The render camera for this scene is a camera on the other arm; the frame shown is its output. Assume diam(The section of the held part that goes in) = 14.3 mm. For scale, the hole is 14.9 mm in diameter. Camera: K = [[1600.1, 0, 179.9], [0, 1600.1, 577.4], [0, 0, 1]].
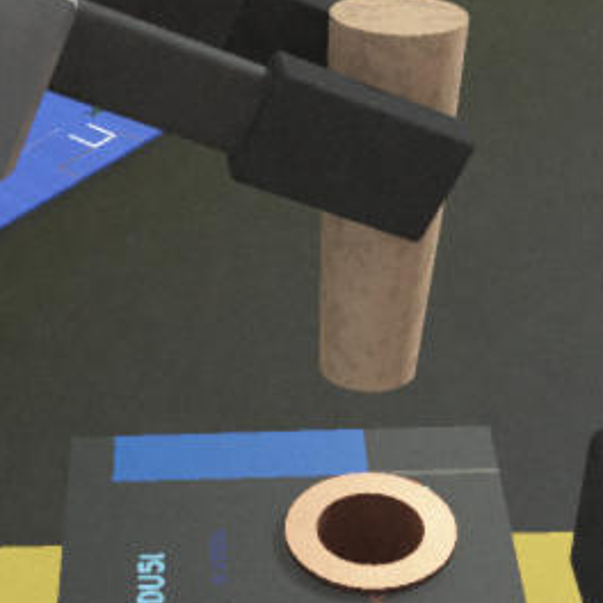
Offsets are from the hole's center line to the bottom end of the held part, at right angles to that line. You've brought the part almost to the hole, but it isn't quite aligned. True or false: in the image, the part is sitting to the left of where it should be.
True
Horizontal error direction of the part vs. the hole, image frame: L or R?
L
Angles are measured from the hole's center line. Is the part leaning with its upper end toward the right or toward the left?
Its upper end is leaning toward the right.
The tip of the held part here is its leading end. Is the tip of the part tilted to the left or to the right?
The tip is tilted to the left.
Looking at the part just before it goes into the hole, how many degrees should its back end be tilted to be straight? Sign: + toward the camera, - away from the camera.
+8.8°
